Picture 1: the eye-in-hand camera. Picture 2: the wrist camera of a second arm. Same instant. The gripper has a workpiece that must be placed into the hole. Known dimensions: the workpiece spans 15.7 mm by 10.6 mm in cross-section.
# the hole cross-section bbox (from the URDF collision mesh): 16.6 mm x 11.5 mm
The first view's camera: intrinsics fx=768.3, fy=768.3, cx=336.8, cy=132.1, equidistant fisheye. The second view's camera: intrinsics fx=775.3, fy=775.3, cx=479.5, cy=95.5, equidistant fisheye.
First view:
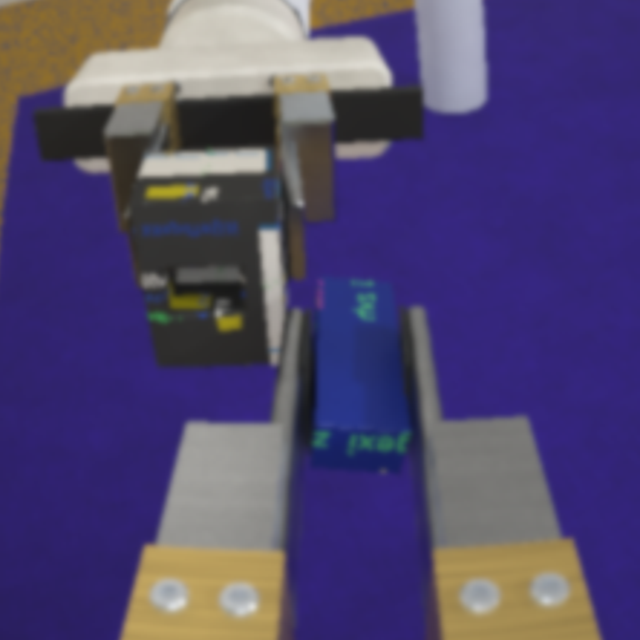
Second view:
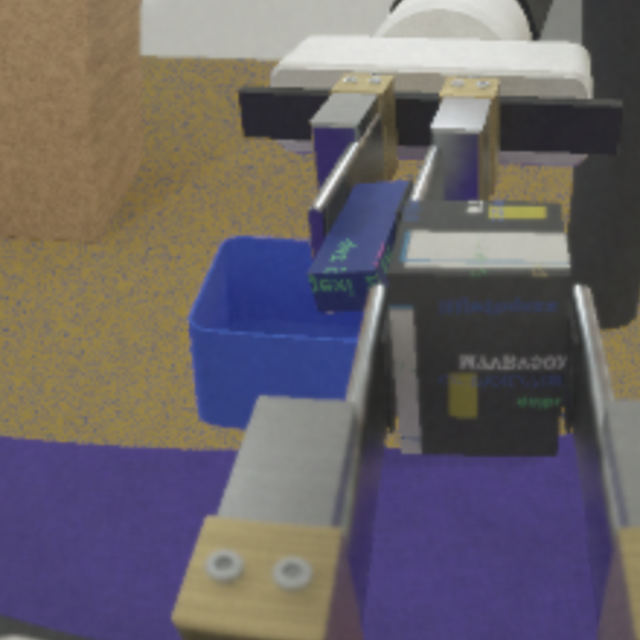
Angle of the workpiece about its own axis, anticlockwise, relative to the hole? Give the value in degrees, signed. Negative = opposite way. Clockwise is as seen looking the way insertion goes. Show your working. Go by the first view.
Across its tip, its midline runs from (316, 296) to (388, 302)
Matched to the hole, that would run from (316, 300) to (388, 298)
So it's rolled about 8° clockwise
Answer: -8

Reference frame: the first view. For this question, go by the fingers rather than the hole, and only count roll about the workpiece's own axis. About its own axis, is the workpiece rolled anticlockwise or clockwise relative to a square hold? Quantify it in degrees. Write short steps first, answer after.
Across its tip, its midline runs from (316, 296) to (388, 302)
Square in the fingers, that would run from (316, 300) to (388, 298)
So it's rolled about 8° clockwise
Answer: Clockwise, 8 degrees

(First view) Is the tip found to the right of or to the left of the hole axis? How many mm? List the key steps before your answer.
Tip at (352, 299), hole at (203, 292)
Gap along the axis ≈ 2.2 mm
Pushed straight in, it lands at (351, 294)
Its miss has a component of 148.4 px to the right
Scale that way ≈ 4.56 px/mm
Offset = 148.4 / 4.56 = 32.5 mm
Answer: Right, 32.5 mm

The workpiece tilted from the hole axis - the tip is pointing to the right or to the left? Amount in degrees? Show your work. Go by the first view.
Tip at (352, 299)
30 mm back along its center line: (356, 388)
If it were straight, that would be at (366, 388)
The difference has a component of 10.2 px to the left
At about 5.37 px/mm, that's 10.2 / 5.37 = 1.9 mm
Its back end leans asin(1.9 / 30) = 4° that way, so its tip points to the right
Answer: Right, 4 degrees

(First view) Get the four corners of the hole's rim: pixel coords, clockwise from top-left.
(163, 271), (238, 268), (243, 312), (169, 314)

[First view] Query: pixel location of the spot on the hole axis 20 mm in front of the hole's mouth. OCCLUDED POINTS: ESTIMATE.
(195, 347)

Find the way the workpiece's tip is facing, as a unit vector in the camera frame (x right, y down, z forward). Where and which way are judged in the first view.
[-0.01, -0.37, 0.93]

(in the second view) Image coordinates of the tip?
(345, 292)

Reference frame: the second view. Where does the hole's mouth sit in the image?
(492, 293)

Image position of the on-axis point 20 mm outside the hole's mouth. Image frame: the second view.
(493, 246)

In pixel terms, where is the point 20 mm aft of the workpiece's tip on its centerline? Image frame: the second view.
(365, 247)

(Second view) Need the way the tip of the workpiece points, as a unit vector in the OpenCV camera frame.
[-0.09, 0.33, -0.94]

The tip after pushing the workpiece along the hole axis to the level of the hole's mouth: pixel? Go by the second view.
(343, 297)

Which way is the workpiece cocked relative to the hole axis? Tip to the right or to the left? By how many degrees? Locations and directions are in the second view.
Left, 4 degrees

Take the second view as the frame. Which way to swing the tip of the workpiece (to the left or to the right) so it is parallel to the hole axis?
Right
